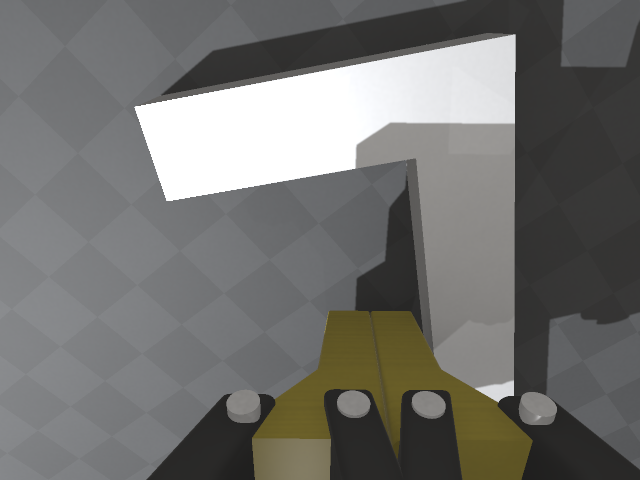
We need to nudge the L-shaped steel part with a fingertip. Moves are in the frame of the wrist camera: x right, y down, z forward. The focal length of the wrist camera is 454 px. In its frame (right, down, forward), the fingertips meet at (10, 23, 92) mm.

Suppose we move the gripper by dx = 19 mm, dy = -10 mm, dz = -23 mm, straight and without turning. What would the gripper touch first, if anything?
The L-shaped steel part

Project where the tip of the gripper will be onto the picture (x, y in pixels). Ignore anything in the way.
(508, 324)

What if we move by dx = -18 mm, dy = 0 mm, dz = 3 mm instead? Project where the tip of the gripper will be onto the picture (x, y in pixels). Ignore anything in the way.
(280, 350)

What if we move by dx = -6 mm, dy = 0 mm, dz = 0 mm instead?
(339, 354)
